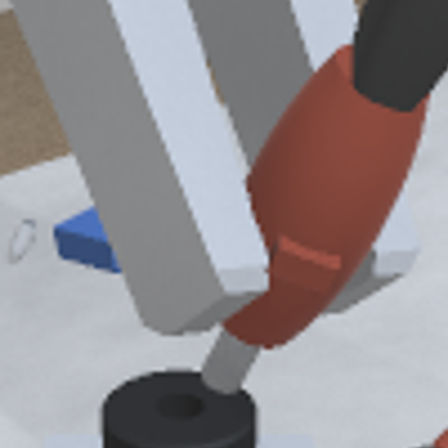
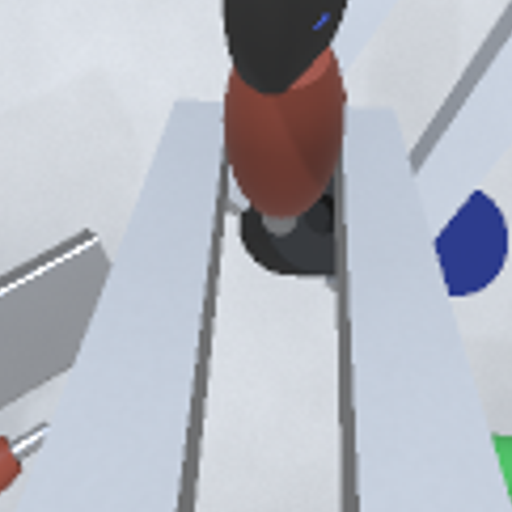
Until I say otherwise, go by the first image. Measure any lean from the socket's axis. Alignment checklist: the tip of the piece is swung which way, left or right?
left
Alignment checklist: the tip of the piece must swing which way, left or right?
right
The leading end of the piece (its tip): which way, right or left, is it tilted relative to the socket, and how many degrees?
Left, 20°
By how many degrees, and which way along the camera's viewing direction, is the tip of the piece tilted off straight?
15° away from the camera
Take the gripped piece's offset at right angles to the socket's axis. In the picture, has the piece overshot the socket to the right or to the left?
It has overshot to the right.
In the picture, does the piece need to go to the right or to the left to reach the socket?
It needs to go to the left.
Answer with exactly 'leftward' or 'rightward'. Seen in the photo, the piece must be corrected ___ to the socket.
leftward
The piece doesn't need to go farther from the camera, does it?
No, it doesn't.
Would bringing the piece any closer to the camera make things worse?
No
